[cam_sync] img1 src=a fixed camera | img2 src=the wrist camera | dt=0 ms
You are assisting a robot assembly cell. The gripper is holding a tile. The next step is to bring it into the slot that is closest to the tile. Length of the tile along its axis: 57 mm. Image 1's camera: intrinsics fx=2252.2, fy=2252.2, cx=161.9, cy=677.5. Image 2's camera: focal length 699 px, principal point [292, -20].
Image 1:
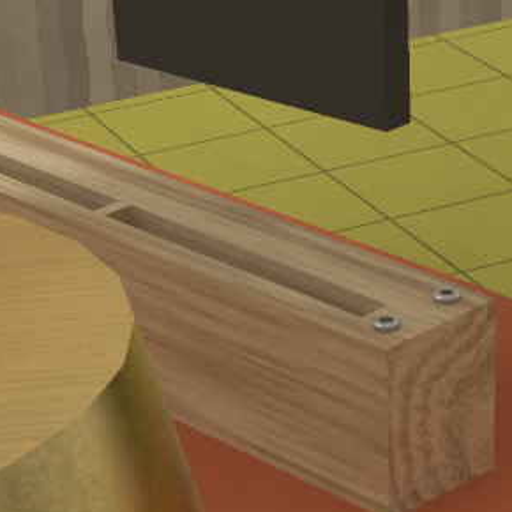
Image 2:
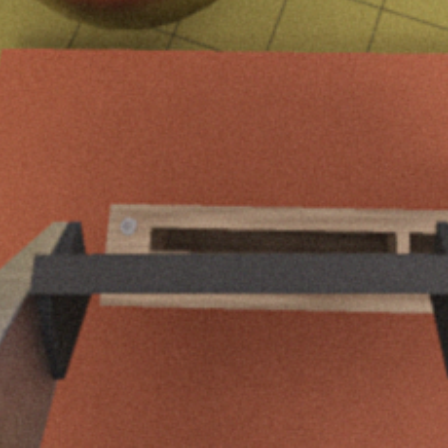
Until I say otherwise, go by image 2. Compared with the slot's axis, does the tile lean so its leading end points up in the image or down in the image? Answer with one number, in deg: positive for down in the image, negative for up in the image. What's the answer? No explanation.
-1
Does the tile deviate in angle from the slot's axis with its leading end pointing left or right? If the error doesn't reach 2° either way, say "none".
none
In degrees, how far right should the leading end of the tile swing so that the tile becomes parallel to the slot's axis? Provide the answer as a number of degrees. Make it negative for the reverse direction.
1
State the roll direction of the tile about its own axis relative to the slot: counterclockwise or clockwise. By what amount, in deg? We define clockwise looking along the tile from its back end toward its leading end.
Counterclockwise, 1°
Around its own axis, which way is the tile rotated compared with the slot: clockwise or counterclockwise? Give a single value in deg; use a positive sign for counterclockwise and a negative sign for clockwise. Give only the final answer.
1
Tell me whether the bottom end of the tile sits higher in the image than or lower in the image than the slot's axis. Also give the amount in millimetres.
Lower, 5.6 mm
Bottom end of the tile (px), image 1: [256, 90]
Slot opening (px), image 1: [238, 257]
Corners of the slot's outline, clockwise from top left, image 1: [104, 215], [131, 204], [388, 304], [360, 317]
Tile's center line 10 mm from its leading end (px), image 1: [252, 28]
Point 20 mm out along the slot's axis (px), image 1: [232, 143]
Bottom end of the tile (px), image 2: [265, 266]
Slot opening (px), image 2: [272, 241]
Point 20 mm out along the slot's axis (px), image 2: [268, 239]
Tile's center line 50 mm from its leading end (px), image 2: [253, 273]
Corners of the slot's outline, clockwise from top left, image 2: [150, 226], [396, 231], [397, 257], [148, 251]
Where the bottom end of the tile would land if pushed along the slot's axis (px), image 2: [271, 265]
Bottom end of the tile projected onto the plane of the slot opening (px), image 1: [264, 247]
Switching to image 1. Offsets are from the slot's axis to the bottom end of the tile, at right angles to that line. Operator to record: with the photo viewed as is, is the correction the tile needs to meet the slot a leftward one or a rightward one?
Leftward
